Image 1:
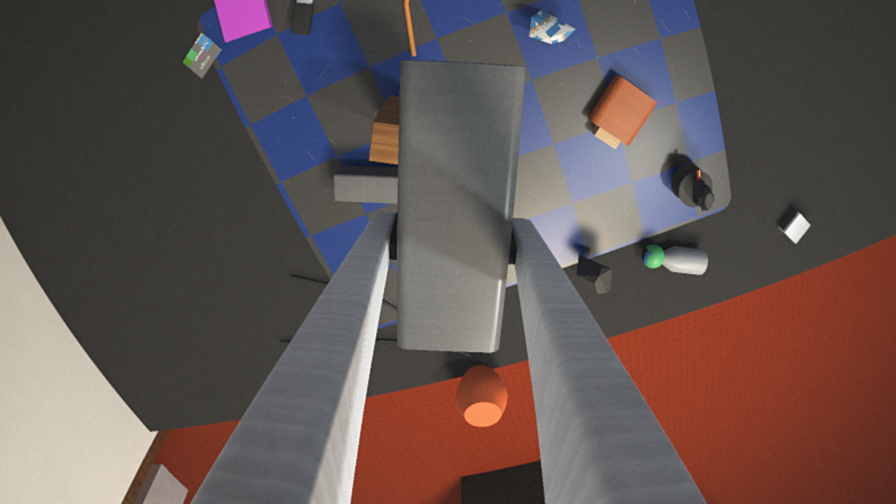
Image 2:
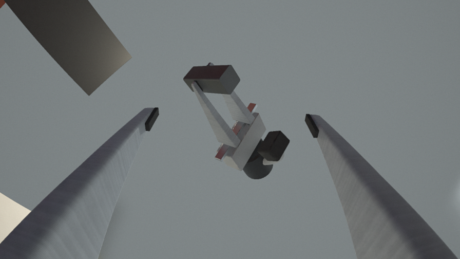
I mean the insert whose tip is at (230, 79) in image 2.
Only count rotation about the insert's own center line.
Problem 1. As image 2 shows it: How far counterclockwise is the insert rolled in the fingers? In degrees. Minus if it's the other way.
0
